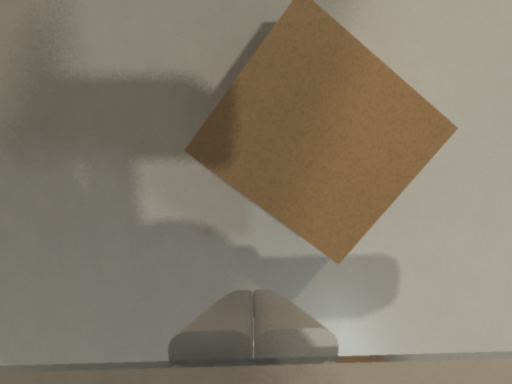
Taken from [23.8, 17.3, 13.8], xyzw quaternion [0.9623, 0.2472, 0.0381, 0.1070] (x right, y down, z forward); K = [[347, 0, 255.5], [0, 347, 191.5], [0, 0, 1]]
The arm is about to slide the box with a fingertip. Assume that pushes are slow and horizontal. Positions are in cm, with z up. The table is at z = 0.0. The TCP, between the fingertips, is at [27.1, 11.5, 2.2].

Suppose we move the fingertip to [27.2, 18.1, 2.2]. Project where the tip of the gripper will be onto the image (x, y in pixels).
[349, 140]

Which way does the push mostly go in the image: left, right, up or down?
up

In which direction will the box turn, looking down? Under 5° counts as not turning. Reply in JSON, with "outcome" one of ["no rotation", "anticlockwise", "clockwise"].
{"outcome": "anticlockwise"}

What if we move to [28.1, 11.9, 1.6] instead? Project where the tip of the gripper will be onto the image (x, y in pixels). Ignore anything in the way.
[277, 291]

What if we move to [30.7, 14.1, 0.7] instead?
[358, 263]
